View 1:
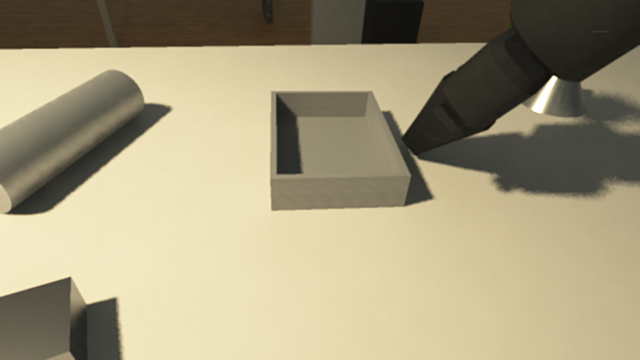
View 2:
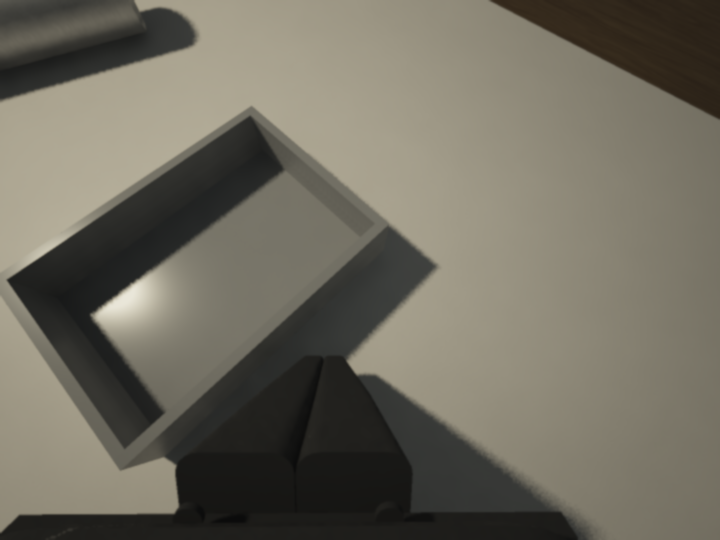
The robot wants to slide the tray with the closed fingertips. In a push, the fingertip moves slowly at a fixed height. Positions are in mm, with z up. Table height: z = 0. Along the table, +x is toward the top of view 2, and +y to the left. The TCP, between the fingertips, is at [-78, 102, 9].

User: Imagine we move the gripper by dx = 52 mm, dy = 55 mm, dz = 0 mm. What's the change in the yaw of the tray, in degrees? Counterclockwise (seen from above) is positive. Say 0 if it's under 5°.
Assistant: 0
